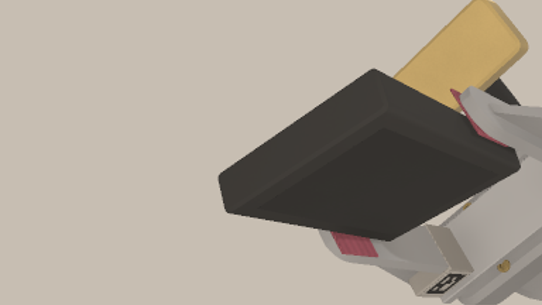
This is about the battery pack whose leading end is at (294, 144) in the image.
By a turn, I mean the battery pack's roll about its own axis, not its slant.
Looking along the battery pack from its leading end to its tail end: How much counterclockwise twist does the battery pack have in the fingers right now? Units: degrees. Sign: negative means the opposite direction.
-12
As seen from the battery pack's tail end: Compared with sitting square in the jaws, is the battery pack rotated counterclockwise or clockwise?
Counterclockwise
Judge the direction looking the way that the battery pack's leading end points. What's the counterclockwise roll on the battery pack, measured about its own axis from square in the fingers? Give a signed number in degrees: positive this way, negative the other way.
+12
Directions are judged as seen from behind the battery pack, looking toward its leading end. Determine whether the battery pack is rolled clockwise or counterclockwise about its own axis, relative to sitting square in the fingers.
Counterclockwise
